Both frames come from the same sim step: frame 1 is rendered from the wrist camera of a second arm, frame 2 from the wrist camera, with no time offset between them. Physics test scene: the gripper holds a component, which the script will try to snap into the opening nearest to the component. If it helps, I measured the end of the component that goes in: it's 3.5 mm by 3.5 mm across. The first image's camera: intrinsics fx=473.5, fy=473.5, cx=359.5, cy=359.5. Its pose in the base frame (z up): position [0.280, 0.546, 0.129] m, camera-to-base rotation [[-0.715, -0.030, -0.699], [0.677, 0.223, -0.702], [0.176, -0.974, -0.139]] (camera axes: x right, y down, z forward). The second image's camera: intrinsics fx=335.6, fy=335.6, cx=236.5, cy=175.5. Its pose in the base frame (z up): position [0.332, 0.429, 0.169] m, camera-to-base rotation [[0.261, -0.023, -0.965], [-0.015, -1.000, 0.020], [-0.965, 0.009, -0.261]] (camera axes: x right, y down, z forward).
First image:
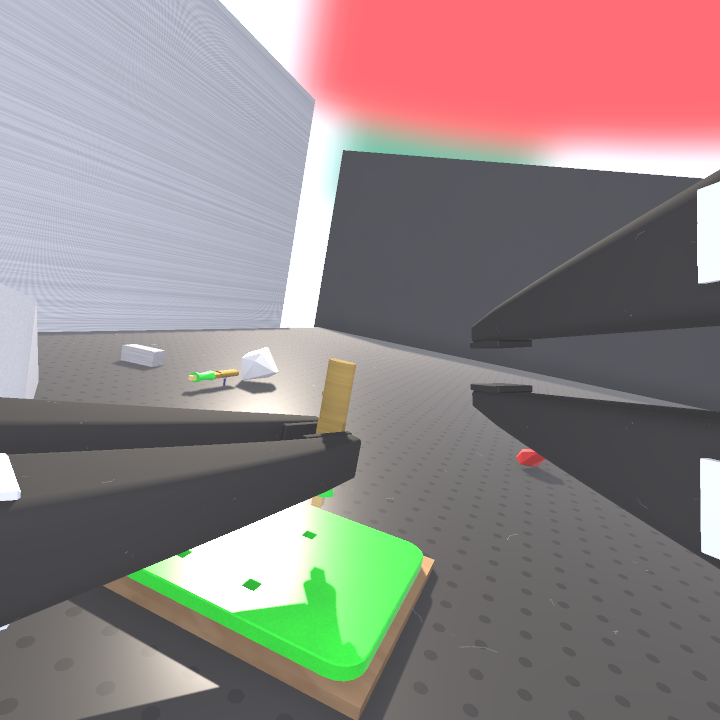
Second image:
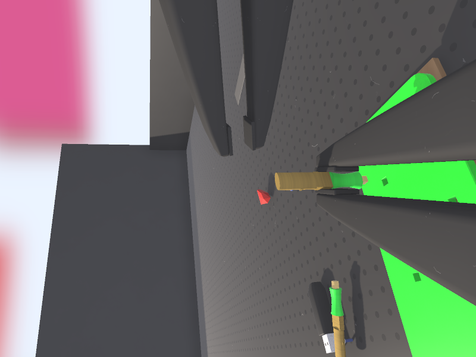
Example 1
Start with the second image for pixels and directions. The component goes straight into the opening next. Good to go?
No. Roll the component 3° clockwise, as seen from its tail end. Shift the component 1 mm toward the bottom of the picture. Then guide it straight in.

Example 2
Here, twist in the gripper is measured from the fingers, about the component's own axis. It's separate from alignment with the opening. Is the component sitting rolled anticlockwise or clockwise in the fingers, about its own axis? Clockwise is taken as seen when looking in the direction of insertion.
Anticlockwise
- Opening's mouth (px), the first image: [309, 534]
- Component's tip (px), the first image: [317, 504]
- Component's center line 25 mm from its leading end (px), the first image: [329, 437]
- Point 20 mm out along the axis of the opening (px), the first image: [318, 482]
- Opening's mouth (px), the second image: [384, 181]
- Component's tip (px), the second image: [365, 180]
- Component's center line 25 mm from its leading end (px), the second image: [324, 180]
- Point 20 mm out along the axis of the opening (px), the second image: [353, 181]
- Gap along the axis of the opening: 12 mm
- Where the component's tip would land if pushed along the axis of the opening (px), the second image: [384, 179]
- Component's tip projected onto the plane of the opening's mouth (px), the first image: [312, 535]
